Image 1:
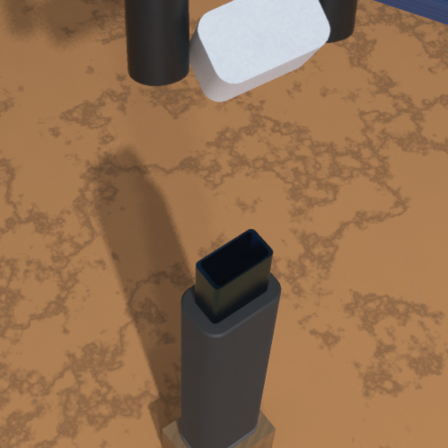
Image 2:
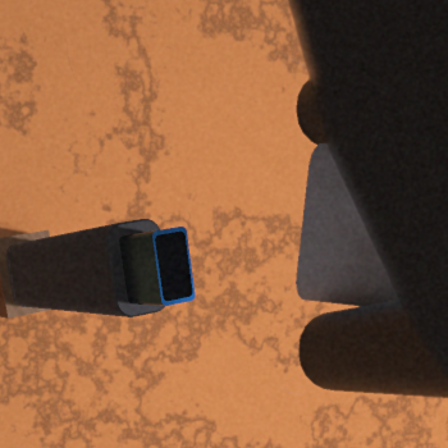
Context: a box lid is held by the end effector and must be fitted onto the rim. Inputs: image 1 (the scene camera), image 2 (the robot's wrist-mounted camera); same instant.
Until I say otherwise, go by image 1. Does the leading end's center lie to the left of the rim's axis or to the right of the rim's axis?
left
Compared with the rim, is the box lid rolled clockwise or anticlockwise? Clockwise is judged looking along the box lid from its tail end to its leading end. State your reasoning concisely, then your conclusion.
Across its leading end, its midline runs from (232, 20) to (261, 84)
Matched to the rim, that would run from (227, 22) to (266, 82)
So it's rolled about 9° clockwise
Answer: clockwise
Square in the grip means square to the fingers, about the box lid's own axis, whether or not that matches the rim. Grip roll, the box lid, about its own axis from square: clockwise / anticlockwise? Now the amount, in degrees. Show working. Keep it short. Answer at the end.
Across its leading end, its midline runs from (232, 20) to (261, 84)
Square in the fingers, that would run from (236, 18) to (257, 86)
So it's rolled about 8° anticlockwise
Answer: 8° anticlockwise
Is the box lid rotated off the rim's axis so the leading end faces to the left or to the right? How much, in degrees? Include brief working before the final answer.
Leading end at (247, 52)
10 mm back along its center line: (256, 40)
If it were straight, that would be at (249, 18)
The difference has a component of 8.1 px to the right
At about 4.94 px/mm, that's 8.1 / 4.94 = 1.6 mm
Its tail end leans asin(1.6 / 10) = 9° that way, so its leading end points to the left
Answer: 9° left
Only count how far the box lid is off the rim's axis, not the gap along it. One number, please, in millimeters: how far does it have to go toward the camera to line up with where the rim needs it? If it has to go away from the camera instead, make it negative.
+11.7 mm
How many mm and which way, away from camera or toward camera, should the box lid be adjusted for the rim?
11.7 mm toward the camera.
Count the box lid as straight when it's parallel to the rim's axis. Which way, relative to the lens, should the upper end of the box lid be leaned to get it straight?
Away from the lens
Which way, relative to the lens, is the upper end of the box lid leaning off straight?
Toward the lens
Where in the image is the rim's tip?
(234, 258)
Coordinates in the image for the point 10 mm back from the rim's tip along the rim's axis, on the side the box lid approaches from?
(236, 238)
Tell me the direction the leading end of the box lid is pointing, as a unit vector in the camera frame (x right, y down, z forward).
[-0.12, 0.03, 0.99]
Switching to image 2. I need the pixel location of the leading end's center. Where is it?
(320, 223)
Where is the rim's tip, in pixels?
(174, 266)
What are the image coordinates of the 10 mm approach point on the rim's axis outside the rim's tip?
(194, 265)
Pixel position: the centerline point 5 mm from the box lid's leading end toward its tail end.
(352, 224)
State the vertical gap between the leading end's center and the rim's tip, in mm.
66.4
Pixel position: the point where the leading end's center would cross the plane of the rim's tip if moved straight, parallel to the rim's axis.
(137, 245)
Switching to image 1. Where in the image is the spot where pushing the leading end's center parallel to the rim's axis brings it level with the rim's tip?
(233, 220)
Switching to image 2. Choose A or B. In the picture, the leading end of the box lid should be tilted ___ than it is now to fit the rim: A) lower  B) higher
A
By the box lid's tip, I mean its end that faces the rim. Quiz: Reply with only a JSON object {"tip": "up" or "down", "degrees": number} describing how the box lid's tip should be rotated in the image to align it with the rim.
{"tip": "down", "degrees": 8}
